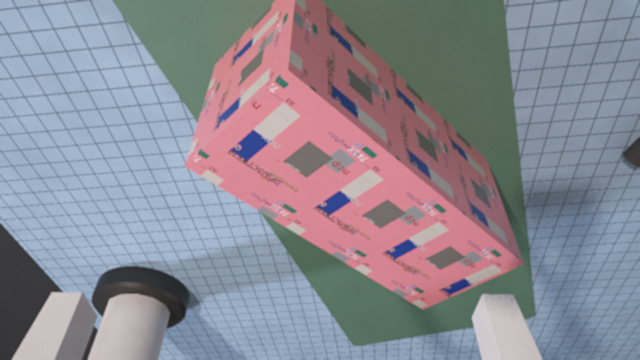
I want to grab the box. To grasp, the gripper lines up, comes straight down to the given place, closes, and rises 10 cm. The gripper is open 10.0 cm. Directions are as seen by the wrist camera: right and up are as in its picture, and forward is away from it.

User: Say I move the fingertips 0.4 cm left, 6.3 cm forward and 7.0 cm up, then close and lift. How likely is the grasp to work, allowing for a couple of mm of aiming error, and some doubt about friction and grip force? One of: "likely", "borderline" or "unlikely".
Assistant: unlikely
